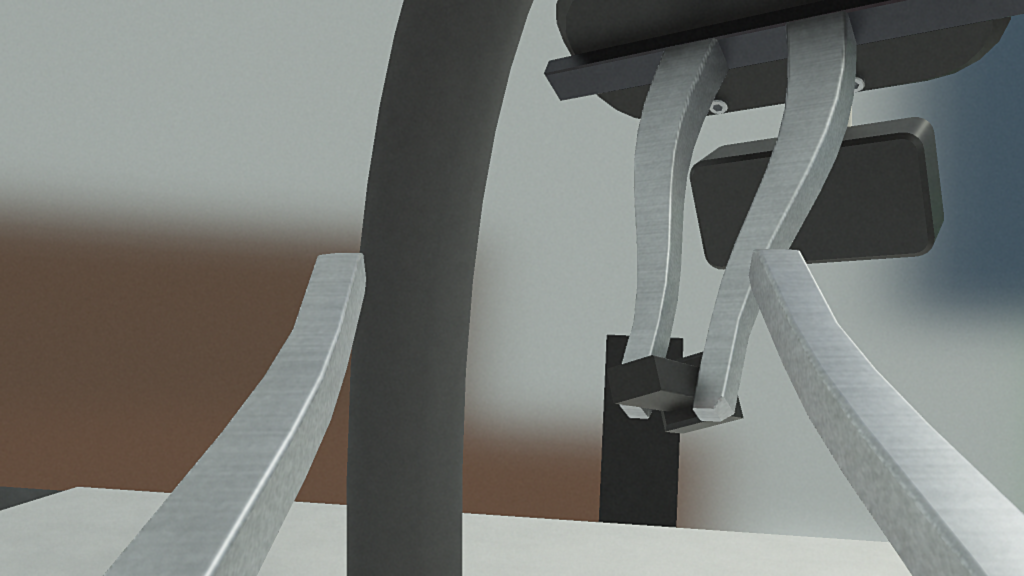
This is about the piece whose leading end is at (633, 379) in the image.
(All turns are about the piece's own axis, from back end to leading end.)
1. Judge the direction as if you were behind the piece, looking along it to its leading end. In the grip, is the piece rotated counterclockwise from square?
no

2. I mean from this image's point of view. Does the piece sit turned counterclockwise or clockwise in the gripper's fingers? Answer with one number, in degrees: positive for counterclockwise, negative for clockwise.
+16

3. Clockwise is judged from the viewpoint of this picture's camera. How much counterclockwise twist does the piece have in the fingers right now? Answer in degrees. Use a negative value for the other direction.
+16

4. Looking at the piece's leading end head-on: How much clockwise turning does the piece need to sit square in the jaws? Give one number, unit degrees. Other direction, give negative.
+16

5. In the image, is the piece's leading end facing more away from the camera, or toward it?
toward
